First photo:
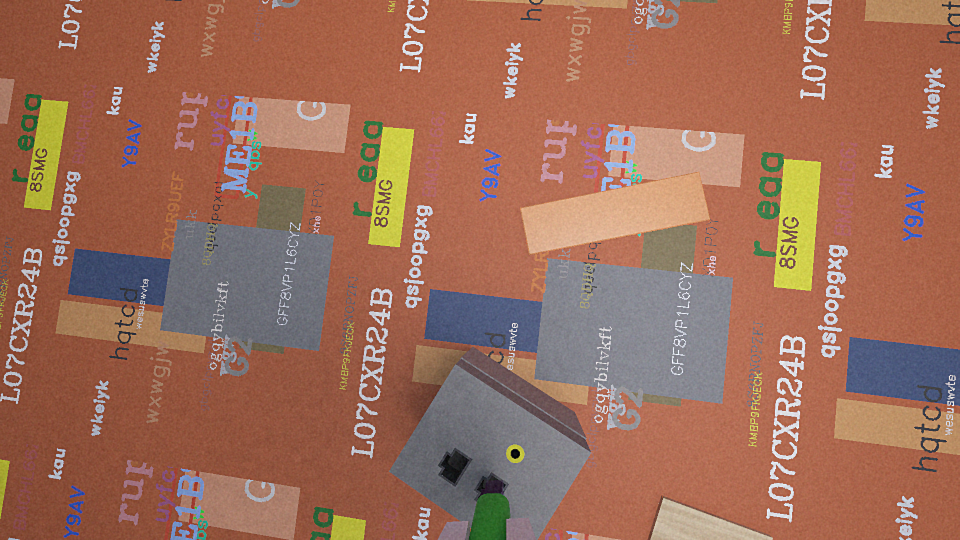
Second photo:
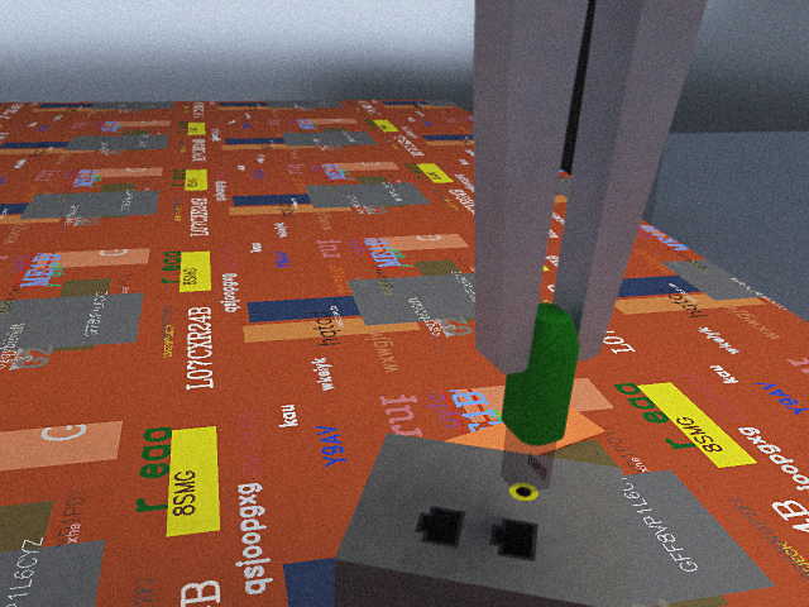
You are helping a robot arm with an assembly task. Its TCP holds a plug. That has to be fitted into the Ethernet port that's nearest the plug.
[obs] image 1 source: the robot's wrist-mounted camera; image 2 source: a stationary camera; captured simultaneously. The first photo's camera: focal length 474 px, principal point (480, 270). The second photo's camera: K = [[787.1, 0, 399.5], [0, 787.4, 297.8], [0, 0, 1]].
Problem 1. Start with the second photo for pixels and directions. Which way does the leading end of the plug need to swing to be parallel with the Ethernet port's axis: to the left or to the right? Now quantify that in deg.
Right, 1.5°

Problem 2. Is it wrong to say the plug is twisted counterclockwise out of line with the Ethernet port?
No

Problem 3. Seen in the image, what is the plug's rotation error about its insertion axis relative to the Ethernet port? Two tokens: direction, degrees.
anticlockwise 36.6

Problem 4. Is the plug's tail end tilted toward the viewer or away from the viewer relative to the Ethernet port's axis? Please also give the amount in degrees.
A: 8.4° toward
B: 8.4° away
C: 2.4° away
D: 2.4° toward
D

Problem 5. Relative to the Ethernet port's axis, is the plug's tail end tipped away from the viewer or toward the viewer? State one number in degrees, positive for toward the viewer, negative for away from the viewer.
+2.4

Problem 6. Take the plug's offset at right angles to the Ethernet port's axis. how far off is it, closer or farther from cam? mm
farther, 5.6 mm
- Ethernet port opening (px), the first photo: (491, 491)
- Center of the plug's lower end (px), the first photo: (496, 494)
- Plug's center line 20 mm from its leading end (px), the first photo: (492, 520)
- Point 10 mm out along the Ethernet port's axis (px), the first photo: (489, 501)
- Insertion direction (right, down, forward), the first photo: [0.09, 0.06, 0.99]
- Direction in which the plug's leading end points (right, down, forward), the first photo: [0.09, 0.01, 1.00]
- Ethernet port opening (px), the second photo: (518, 539)
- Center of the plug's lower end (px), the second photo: (524, 477)
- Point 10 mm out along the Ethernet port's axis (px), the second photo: (521, 506)
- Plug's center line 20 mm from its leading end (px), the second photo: (534, 409)
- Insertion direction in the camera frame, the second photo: [-0.03, 0.92, 0.40]
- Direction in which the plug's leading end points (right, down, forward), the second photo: [-0.05, 0.89, 0.44]
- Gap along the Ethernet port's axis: 14.6 mm
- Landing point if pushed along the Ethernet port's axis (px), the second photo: (519, 524)
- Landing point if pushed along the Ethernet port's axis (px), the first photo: (498, 480)

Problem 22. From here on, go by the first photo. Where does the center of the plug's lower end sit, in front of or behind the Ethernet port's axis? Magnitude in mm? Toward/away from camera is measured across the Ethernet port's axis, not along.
In front, 5.2 mm

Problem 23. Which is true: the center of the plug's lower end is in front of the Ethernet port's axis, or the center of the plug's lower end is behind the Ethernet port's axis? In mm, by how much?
In front, 5.2 mm
